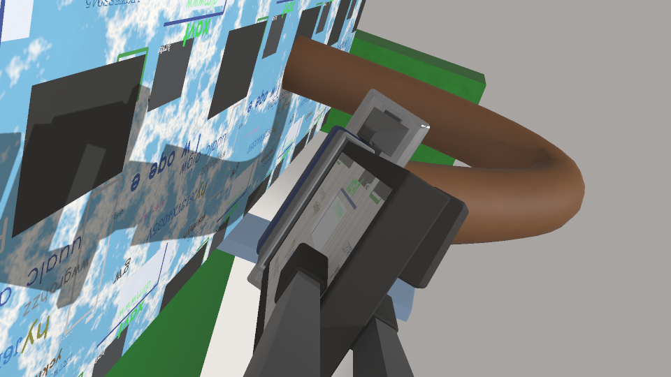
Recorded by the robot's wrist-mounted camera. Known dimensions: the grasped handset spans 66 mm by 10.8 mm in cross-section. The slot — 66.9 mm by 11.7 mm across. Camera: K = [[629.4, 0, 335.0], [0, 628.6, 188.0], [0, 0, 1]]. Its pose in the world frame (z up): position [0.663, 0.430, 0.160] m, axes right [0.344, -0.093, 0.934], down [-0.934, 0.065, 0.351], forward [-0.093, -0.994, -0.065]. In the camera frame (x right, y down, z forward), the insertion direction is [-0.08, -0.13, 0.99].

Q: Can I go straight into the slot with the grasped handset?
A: Yes. It's lined up and straight, so guide it straight in.

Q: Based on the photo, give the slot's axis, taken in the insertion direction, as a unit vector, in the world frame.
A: [0.00, -0.98, -0.18]

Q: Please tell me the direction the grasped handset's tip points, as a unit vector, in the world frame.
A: [0.00, -0.98, -0.18]

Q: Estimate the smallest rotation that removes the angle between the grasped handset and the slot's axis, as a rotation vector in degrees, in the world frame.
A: [0, 0, 0]

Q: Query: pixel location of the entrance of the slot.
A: (315, 209)

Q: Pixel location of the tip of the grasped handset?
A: (316, 212)

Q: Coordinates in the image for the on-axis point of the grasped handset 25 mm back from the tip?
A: (319, 223)

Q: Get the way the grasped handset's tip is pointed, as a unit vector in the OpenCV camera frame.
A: [-0.08, -0.13, 0.99]

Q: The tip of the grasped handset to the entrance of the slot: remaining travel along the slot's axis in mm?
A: Can't tell exactly when looking along the axis: about 3 to 31 mm. A look from the side would settle it.

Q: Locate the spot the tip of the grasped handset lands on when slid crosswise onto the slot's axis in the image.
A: (316, 212)

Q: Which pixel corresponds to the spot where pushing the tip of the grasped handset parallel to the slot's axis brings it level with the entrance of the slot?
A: (315, 209)
